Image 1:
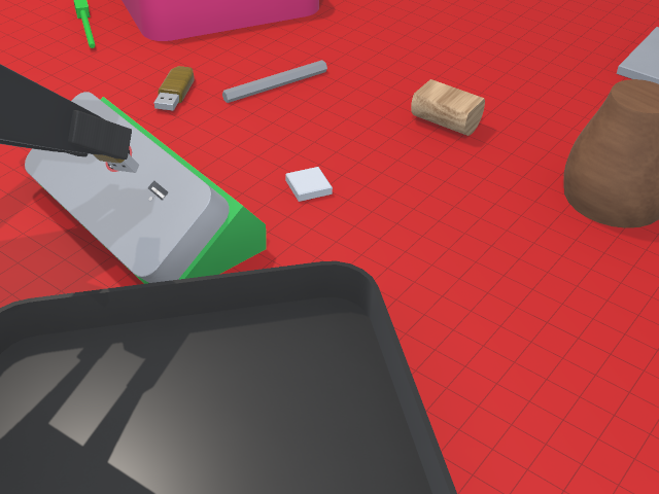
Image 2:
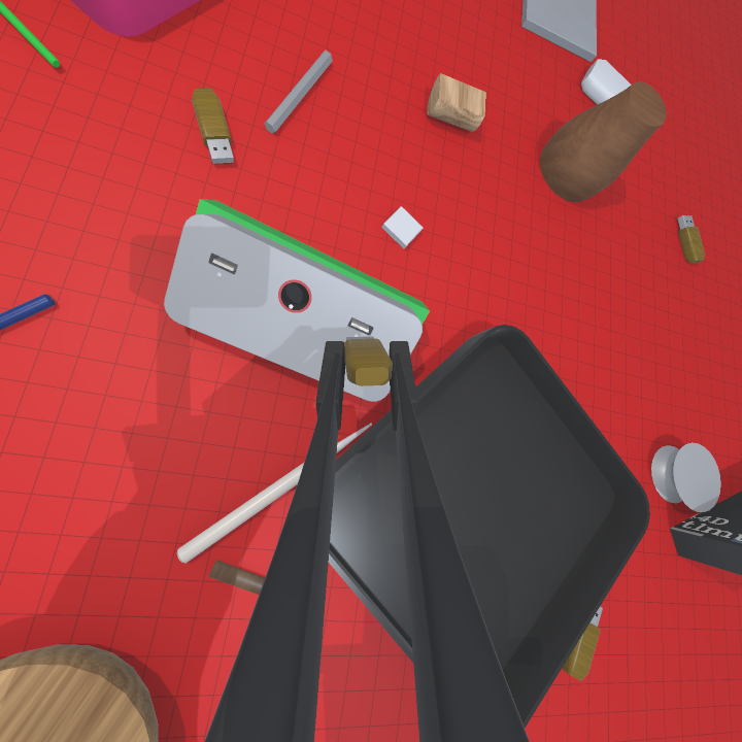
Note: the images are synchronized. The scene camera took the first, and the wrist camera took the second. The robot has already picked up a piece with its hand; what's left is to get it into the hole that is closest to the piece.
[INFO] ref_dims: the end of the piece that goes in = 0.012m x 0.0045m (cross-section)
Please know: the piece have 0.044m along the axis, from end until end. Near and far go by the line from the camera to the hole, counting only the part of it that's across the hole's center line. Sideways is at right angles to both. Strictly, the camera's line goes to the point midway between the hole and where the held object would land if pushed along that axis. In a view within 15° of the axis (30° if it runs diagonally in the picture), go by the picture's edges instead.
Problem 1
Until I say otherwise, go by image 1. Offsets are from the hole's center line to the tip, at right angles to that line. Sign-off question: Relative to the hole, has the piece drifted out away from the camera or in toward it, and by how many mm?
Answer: Out away from the camera, 0.9 mm
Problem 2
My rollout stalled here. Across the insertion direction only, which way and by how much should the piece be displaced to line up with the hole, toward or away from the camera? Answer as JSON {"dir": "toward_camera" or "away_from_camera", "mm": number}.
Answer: {"dir": "toward_camera", "mm": 0.9}
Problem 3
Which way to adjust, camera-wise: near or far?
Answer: Near.
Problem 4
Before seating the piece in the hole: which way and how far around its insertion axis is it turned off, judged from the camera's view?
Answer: counterclockwise 26°
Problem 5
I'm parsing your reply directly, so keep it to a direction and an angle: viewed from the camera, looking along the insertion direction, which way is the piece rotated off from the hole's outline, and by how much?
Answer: counterclockwise 26°
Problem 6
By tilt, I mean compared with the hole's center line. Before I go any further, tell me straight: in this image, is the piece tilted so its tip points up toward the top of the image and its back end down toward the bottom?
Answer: No
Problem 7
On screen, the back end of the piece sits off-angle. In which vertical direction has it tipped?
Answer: Up
